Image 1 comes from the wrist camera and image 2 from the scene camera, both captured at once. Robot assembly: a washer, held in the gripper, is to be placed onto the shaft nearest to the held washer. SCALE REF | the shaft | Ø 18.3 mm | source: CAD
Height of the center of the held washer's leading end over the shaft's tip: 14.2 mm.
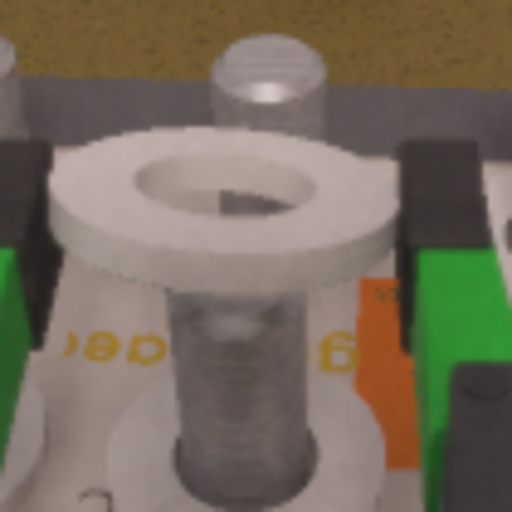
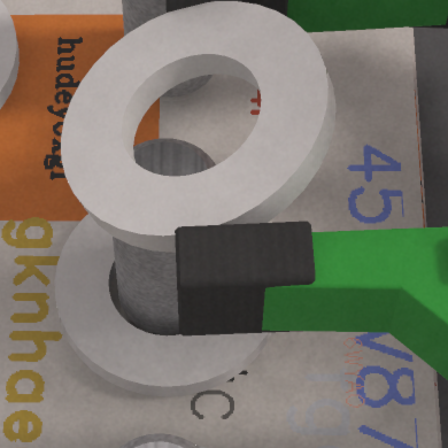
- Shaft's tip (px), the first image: [235, 277]
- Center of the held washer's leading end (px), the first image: [223, 222]
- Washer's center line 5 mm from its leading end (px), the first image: [225, 183]
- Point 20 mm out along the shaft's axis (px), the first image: [228, 154]
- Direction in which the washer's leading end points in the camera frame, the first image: [-0.08, 0.95, 0.29]
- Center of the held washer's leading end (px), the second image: [200, 133]
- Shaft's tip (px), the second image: [164, 180]
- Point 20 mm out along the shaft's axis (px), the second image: [162, 109]
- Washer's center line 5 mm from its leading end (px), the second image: [190, 114]
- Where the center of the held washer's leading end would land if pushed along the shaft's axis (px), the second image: [200, 182]
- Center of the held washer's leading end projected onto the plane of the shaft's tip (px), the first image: [228, 308]
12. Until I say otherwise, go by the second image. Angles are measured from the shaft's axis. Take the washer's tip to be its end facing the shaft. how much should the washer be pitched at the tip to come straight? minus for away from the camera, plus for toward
-4°
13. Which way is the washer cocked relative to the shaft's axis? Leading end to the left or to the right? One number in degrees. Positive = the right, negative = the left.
+19
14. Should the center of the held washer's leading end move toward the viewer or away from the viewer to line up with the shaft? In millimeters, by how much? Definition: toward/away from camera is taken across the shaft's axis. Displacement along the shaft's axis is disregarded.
0 mm
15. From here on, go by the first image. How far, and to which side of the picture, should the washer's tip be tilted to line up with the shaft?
6° to the right
